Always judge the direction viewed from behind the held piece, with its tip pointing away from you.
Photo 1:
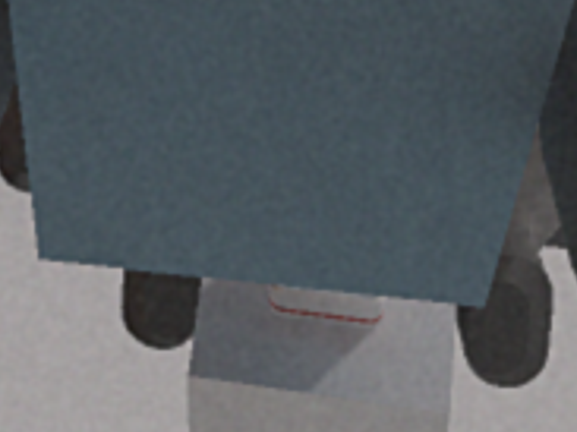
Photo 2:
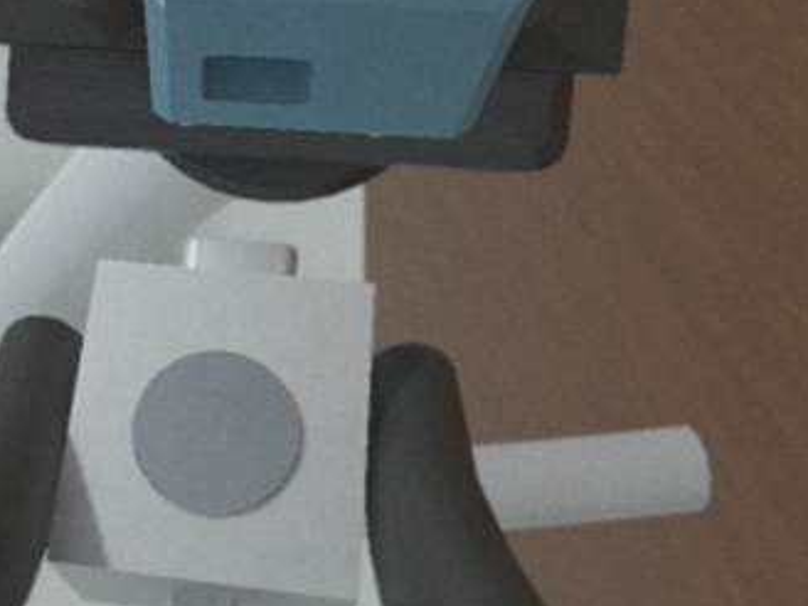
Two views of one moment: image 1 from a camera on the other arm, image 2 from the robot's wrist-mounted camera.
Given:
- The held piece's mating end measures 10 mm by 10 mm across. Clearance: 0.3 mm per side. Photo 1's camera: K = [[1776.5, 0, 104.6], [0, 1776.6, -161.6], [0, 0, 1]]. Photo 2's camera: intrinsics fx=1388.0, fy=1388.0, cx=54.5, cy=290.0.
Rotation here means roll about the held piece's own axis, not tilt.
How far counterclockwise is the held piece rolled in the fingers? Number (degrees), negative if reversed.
+3
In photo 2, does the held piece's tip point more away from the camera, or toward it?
away
